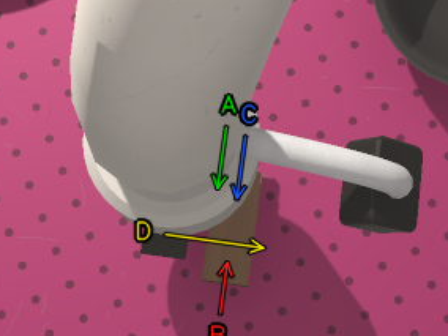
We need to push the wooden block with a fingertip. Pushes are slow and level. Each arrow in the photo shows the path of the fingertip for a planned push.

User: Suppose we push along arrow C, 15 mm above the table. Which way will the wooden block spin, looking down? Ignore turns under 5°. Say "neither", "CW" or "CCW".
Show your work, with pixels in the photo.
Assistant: The push goes from (245, 136) to (236, 198).
In the photo, it goes mostly down.
The center of mass is at (232, 227).
The push's line passes through the center of mass.
Pushing down, through the center of mass, slides it with almost no turn.
Answer: neither
